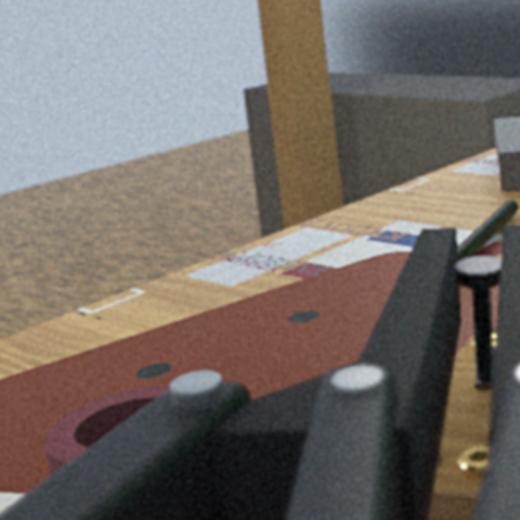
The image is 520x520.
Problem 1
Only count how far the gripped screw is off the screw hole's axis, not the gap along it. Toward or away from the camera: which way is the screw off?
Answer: Away from the camera

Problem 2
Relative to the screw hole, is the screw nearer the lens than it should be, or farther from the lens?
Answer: Farther

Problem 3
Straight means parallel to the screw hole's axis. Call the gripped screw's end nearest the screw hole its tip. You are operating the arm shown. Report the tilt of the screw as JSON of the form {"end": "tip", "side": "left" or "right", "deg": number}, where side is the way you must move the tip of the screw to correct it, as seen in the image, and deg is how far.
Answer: {"end": "tip", "side": "right", "deg": 2}
